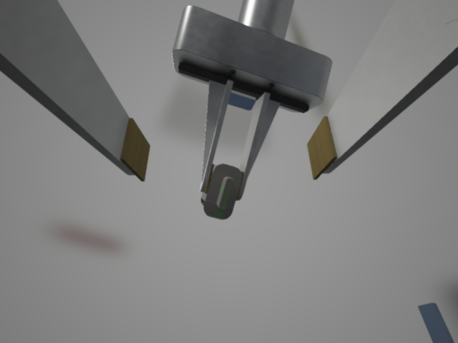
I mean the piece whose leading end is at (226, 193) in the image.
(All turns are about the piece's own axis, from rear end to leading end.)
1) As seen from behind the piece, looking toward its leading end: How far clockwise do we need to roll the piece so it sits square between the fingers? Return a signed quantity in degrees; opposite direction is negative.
2
